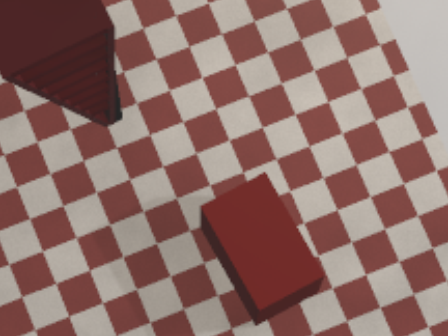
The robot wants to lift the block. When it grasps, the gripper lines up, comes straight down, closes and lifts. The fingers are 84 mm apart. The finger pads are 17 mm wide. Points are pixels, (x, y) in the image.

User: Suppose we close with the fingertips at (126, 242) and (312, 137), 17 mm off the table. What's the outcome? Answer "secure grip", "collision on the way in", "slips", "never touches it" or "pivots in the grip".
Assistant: secure grip
